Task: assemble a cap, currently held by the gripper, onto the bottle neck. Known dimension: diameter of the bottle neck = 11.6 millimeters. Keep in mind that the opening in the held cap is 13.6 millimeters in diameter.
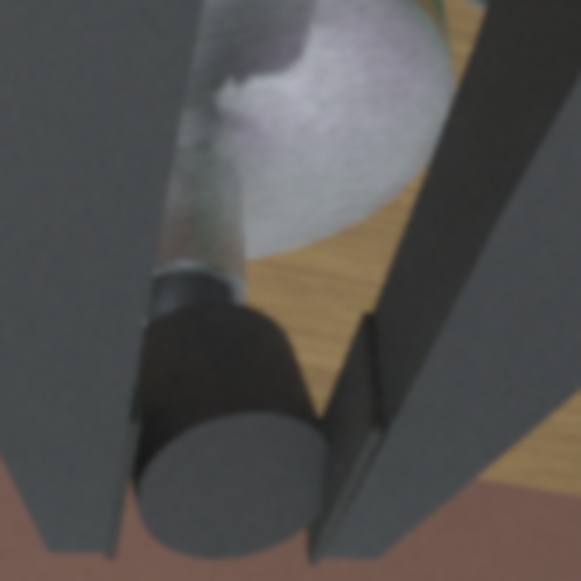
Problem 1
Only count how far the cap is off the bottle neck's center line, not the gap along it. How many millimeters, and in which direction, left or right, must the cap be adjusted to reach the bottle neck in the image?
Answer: 2 mm, left

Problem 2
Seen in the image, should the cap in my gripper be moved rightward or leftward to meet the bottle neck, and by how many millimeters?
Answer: Leftward, 2 mm

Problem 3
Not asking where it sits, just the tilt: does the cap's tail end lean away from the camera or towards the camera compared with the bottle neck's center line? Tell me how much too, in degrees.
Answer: 20° towards

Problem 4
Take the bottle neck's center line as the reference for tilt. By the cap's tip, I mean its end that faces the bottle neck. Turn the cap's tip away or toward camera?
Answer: toward

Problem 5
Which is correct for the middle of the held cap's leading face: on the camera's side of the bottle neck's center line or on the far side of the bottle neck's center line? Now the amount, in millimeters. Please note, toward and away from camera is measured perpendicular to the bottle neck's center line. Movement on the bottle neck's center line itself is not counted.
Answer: 3 mm to the far side
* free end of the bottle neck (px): (181, 299)
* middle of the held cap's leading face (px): (202, 373)
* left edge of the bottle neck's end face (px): (115, 301)
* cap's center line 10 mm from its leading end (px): (226, 451)
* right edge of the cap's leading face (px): (294, 360)
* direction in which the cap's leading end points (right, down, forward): [-0.13, -0.75, 0.65]
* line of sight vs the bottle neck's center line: 59°
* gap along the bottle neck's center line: 6 mm
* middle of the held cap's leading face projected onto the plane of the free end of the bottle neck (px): (199, 313)
